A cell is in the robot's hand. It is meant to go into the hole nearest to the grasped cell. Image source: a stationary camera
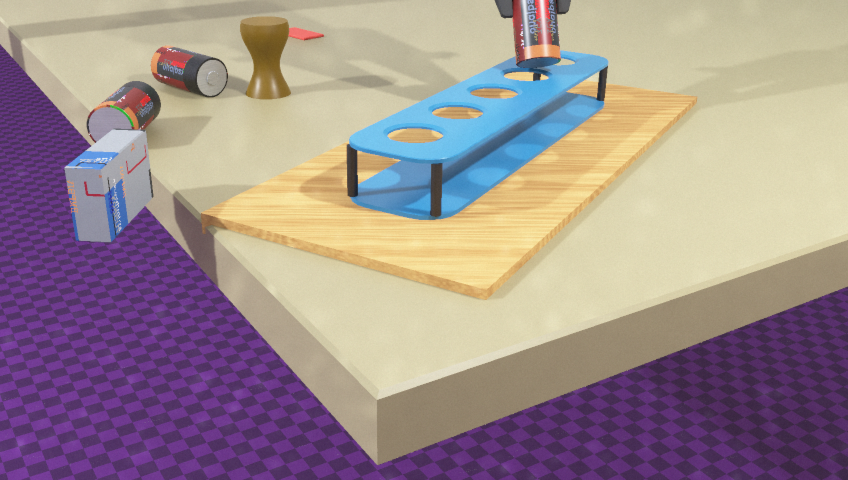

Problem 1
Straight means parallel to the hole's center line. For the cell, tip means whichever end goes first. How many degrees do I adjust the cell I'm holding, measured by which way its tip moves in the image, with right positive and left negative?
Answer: -8°
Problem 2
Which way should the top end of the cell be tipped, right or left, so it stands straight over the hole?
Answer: It should be tipped right.
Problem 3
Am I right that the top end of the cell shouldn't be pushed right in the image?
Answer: No
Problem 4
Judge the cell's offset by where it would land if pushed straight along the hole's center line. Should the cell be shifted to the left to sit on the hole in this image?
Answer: Yes
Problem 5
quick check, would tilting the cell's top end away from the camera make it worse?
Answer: yes
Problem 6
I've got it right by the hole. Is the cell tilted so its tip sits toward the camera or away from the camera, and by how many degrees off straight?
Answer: Tip toward the camera, 27°
